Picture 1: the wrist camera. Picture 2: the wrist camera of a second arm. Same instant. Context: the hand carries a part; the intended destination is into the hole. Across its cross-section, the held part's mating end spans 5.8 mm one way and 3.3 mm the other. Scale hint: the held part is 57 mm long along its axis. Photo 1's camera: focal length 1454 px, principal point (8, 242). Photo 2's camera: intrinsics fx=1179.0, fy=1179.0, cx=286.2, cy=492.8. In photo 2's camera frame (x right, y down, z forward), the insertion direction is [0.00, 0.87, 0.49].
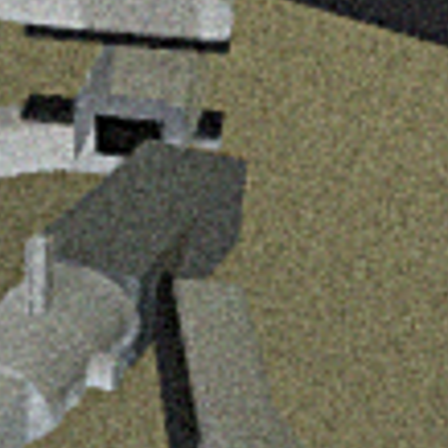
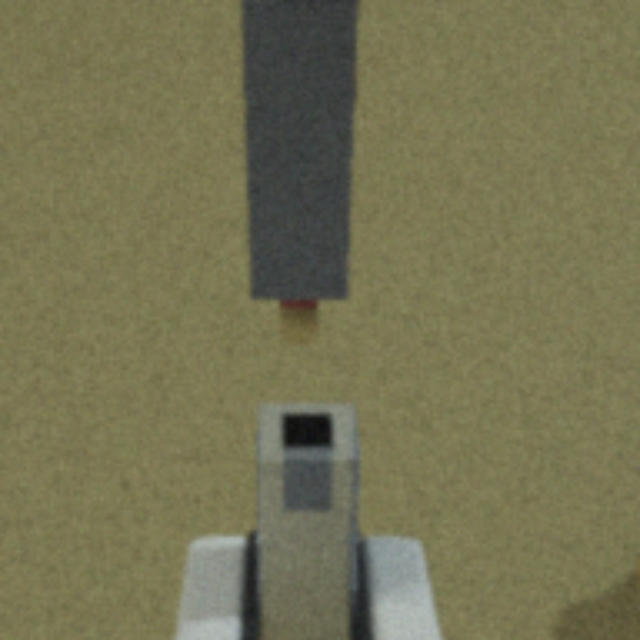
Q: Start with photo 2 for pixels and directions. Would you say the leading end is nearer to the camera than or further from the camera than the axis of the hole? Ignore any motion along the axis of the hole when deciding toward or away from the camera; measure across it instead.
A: further
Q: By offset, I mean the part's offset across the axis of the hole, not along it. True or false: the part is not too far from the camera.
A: False
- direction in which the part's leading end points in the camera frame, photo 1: [0.46, -0.40, 0.79]
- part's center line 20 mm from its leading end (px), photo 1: (135, 249)
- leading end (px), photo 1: (217, 165)
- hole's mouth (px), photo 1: (128, 138)
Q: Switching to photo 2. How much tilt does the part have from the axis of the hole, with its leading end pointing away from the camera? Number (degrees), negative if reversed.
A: 13.9
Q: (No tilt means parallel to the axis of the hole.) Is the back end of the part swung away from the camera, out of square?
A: No
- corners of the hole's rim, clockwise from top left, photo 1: (96, 115), (162, 122), (159, 160), (94, 153)
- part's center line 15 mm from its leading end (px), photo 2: (298, 178)
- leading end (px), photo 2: (298, 327)
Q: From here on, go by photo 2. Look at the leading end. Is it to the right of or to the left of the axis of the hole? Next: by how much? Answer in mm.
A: left, 0.9 mm
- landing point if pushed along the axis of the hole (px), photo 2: (298, 384)
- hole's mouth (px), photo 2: (307, 430)
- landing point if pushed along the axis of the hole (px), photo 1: (223, 142)
